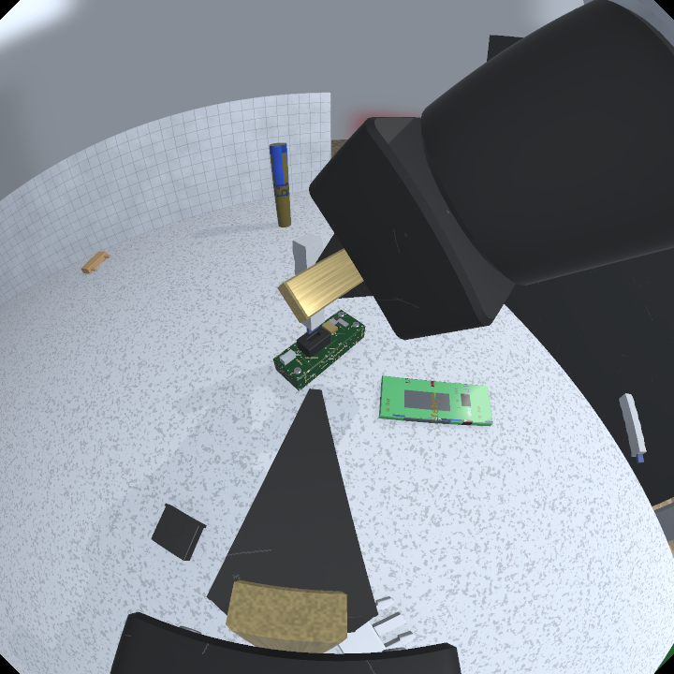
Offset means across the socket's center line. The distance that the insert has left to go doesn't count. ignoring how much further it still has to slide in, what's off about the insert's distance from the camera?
it's too far
